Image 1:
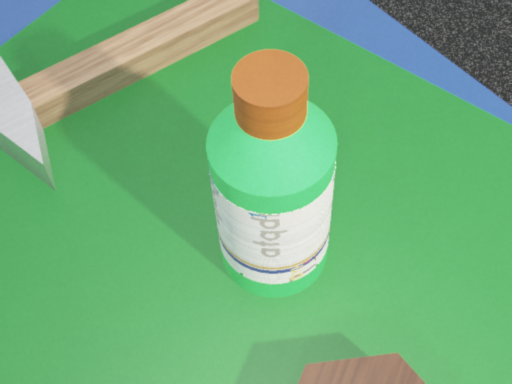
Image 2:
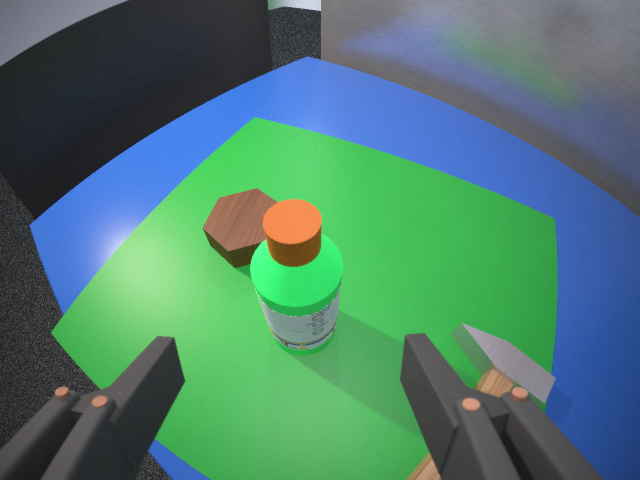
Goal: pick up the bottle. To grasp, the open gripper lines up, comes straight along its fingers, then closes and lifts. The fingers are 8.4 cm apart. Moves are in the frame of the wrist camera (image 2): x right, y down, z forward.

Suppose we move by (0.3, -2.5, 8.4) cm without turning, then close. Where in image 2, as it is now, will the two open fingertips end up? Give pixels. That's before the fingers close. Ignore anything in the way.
(237, 274) and (373, 270)

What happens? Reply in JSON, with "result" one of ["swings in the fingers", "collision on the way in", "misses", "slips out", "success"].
{"result": "success"}
